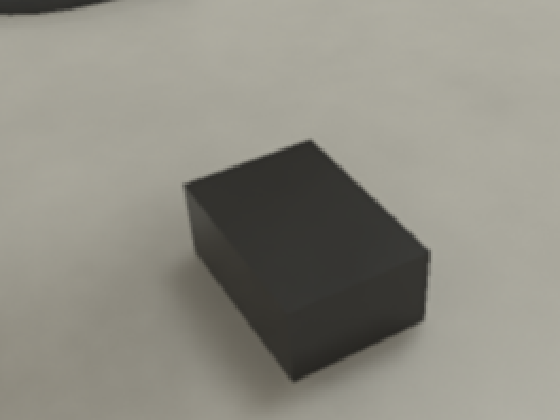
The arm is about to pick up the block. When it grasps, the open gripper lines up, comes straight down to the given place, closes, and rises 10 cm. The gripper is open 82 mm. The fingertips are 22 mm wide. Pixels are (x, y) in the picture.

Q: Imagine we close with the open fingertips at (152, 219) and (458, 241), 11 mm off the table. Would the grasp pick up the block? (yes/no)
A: yes
